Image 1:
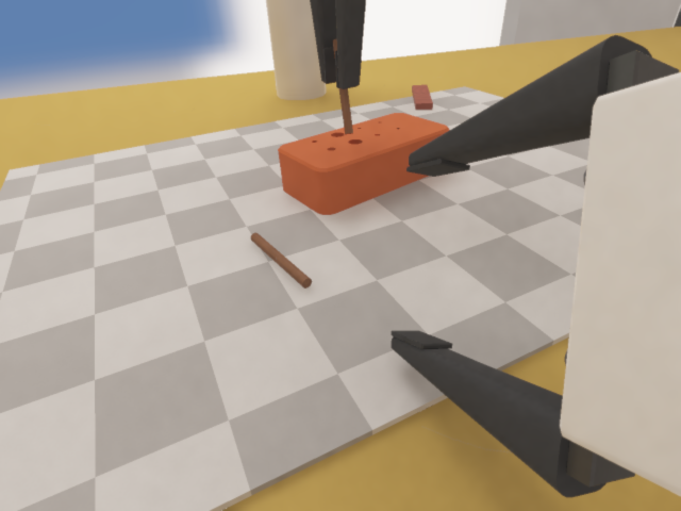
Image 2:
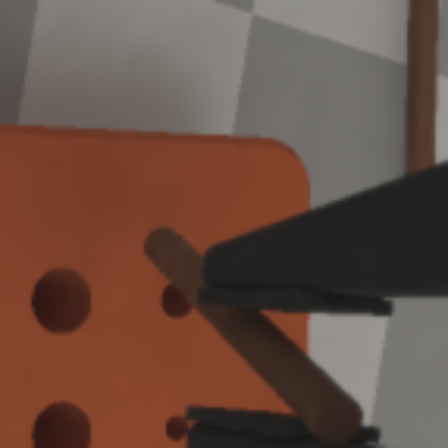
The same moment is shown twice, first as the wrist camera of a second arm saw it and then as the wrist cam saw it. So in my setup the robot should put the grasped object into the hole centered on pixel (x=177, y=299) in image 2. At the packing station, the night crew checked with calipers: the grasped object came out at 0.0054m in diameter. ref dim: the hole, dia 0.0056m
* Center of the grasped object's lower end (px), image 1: [349, 133]
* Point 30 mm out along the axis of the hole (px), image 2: [301, 302]
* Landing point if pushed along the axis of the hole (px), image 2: [128, 246]

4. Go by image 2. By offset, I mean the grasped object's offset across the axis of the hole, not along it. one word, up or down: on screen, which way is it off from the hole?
up

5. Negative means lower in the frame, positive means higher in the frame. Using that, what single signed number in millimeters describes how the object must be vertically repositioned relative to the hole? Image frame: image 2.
-7.9 mm
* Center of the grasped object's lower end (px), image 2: [162, 245]
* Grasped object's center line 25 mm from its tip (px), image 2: [232, 314]

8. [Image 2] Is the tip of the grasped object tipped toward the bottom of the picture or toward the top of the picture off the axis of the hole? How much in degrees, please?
Up, 21°

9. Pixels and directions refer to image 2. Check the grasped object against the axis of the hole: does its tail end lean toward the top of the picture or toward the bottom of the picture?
Down
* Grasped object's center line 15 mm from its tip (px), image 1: [345, 108]

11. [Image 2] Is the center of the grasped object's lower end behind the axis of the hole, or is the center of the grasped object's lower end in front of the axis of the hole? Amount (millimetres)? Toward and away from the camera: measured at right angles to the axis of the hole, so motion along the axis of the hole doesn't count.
In front, 8.3 mm
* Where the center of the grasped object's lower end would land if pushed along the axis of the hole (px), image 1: [349, 149]
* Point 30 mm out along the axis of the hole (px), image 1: [328, 99]
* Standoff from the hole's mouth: 9.7 mm
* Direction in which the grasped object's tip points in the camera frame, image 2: [-0.24, -0.42, 0.88]
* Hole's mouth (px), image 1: [331, 149]

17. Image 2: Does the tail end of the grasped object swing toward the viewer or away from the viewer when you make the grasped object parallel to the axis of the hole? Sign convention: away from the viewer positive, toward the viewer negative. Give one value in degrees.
10

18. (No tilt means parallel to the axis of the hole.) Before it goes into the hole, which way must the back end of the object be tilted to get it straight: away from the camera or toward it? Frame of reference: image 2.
The back end must be tilted 10° away from the camera.
